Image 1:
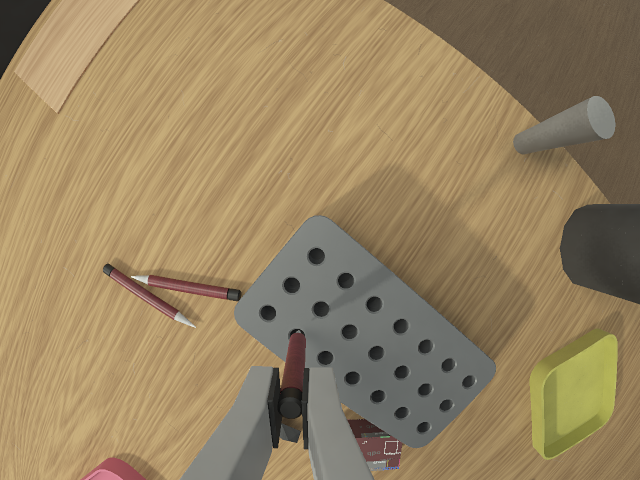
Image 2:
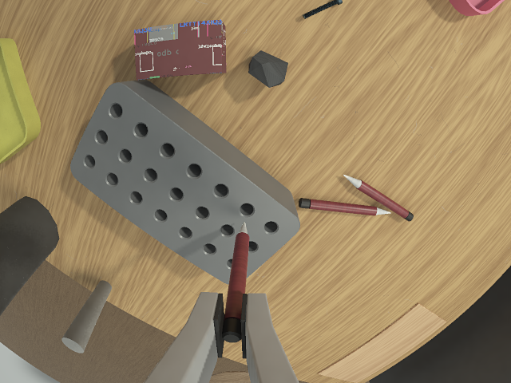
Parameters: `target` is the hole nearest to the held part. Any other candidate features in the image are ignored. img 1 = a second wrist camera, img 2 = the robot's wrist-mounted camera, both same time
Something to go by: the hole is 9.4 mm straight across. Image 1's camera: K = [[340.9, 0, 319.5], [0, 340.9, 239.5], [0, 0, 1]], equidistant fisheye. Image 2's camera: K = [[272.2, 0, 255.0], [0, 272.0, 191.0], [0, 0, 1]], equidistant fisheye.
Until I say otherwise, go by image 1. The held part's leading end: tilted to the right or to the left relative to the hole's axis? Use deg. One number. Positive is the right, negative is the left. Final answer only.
-1

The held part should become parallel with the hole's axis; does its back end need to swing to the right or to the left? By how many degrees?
left, 1°

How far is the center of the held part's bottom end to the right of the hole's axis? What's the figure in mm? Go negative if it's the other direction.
0.3

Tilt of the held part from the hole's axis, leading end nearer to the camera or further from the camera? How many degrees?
further, 2°

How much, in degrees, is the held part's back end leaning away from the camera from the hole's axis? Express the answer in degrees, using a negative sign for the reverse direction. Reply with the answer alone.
-2

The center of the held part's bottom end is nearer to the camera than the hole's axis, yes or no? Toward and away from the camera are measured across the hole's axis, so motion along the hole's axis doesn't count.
yes

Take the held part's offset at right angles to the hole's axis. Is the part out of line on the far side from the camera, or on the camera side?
On the camera side, 6.1 mm.
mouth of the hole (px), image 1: (297, 336)
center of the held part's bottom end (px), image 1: (298, 330)
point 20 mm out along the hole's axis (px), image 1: (294, 349)
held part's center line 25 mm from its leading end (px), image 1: (297, 345)
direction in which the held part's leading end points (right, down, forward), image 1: [-0.03, -0.03, 1.00]
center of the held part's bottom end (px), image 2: (244, 222)
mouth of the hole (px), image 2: (246, 210)
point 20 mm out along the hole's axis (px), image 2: (245, 225)
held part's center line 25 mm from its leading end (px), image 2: (241, 245)
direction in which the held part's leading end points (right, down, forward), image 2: [0.03, -0.45, 0.89]
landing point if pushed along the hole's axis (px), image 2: (244, 217)
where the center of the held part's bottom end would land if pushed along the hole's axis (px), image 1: (299, 327)
